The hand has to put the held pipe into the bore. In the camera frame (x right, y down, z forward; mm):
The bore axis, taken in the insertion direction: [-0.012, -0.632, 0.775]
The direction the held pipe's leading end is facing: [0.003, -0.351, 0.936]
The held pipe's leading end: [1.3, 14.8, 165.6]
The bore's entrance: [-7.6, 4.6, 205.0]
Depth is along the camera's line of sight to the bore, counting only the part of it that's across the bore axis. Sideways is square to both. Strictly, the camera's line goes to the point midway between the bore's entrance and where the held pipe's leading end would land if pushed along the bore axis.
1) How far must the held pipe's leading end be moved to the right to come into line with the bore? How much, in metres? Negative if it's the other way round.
-0.0082
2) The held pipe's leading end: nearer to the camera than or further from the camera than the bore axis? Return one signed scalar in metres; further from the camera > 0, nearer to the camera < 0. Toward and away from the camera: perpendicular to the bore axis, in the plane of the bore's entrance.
-0.0172
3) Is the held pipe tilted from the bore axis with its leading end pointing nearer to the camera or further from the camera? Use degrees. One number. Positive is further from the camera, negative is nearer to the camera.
19
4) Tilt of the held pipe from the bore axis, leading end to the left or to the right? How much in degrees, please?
1° right
